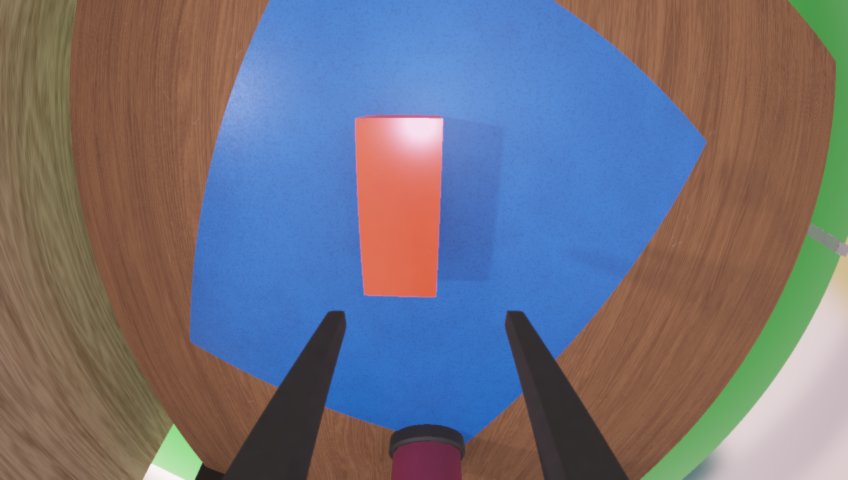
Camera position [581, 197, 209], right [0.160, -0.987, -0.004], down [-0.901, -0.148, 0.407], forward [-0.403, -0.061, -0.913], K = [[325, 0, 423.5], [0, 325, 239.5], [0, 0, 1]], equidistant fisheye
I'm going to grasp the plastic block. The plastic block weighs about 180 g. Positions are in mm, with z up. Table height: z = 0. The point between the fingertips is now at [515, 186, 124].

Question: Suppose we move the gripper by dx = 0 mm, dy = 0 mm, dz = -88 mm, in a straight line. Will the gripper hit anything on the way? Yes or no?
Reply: Yes

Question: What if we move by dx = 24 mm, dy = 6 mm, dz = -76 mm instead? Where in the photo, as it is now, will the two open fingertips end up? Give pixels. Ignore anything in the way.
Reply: [369, 187] and [473, 187]

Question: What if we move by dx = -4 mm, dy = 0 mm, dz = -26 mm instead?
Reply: [358, 287] and [489, 287]

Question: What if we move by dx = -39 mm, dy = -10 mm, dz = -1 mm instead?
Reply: [368, 391] and [499, 390]

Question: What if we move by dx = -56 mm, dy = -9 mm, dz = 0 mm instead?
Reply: [363, 415] and [485, 415]
